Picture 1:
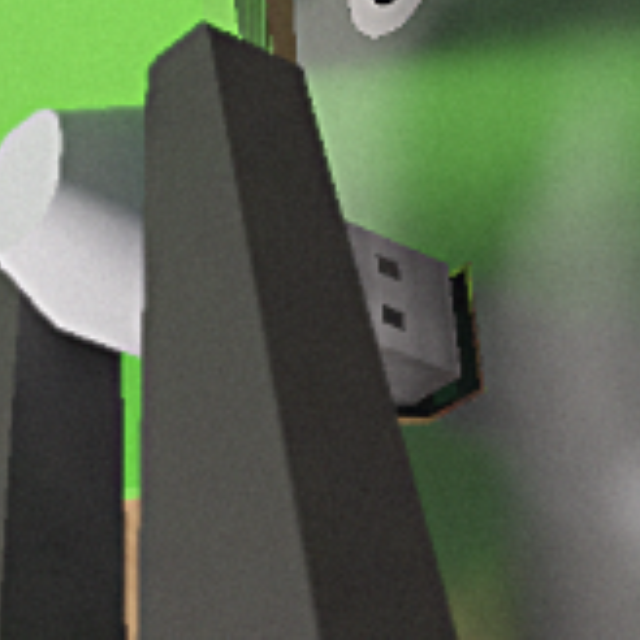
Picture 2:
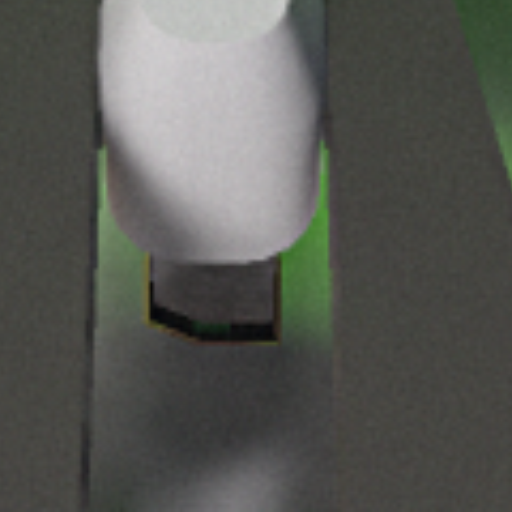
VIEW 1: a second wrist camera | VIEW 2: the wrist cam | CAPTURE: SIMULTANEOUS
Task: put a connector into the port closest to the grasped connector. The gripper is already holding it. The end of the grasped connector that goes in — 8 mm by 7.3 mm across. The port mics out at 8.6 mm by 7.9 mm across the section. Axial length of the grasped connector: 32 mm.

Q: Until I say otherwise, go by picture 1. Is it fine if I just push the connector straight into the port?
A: Yes. It's lined up and straight, so slide it straight in.
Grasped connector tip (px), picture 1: (418, 343)
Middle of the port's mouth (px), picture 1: (431, 351)
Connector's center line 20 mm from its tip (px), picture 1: (177, 244)
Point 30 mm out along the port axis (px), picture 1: (59, 200)
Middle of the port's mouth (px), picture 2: (212, 275)
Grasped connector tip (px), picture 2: (212, 262)
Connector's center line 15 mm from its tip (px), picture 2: (213, 138)
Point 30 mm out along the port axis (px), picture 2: (212, 8)
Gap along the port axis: 1 mm
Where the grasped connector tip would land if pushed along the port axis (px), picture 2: (212, 271)
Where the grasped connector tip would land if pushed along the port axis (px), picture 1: (431, 348)
